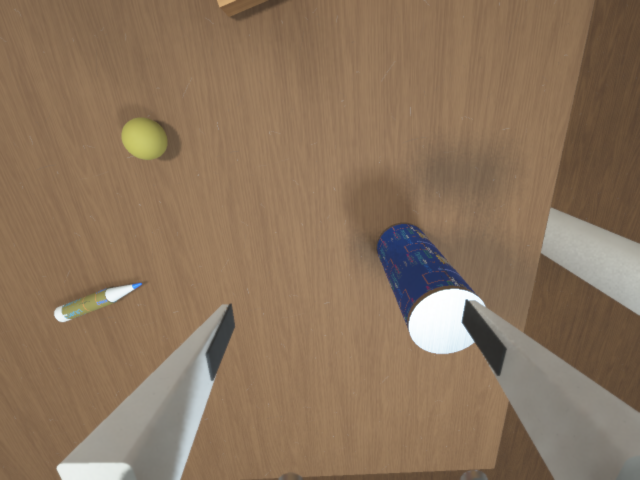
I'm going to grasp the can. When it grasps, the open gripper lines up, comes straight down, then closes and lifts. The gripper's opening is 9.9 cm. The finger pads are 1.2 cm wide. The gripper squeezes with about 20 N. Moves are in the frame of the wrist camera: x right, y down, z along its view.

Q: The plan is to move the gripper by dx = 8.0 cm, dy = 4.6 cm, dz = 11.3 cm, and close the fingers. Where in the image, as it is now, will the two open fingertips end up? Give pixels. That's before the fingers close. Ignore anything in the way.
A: [372, 338] and [498, 336]

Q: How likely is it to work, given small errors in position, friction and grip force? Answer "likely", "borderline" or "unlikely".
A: unlikely
